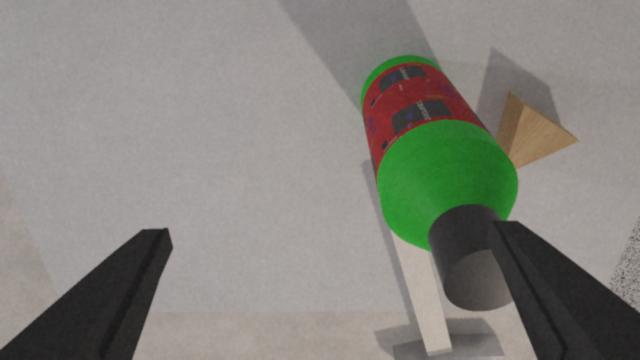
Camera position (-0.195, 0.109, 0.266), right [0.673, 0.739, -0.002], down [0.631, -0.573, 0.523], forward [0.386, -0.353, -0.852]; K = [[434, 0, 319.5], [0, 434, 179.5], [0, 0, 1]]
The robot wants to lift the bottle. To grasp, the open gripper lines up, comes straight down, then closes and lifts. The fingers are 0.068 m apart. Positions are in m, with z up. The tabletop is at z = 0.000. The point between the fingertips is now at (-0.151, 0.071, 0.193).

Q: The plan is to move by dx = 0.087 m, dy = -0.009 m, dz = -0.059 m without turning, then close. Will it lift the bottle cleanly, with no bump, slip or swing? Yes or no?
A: No
